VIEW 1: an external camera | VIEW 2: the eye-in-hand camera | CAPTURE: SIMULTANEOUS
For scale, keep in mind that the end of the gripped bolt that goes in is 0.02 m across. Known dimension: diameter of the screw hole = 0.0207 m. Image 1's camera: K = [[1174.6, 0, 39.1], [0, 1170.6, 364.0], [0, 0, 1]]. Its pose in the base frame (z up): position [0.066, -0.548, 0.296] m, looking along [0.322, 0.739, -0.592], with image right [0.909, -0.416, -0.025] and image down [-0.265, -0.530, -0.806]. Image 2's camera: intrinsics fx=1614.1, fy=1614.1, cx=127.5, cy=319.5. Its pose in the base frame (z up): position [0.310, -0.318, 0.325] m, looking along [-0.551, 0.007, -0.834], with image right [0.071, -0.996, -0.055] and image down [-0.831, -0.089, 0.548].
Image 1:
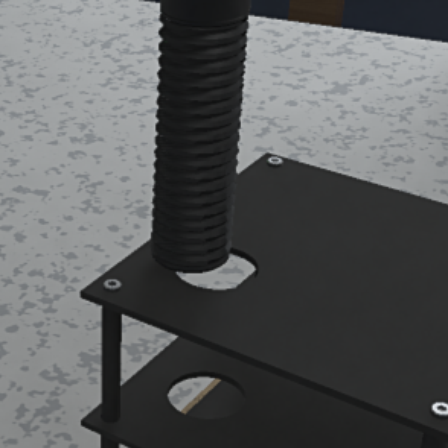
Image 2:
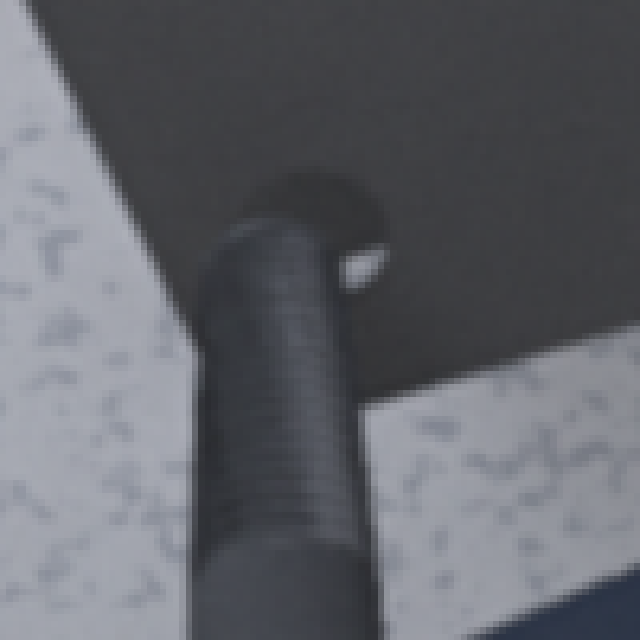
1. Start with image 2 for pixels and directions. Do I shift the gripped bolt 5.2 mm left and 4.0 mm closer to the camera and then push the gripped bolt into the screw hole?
No. That move goes the wrong way. Move the gripped bolt 5.2 mm right and 4.0 mm closer to the camera. Then slide it straight in.
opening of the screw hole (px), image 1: (216, 266)
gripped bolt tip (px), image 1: (190, 254)
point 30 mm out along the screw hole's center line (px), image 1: (224, 156)
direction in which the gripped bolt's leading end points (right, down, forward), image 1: [0.03, 0.81, 0.59]
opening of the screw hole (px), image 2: (310, 241)
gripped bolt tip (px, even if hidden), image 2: (272, 279)
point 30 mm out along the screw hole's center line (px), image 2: (320, 374)
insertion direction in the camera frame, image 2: [0.05, -0.55, 0.83]
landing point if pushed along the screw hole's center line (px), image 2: (271, 269)
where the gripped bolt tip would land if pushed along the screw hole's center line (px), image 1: (189, 262)
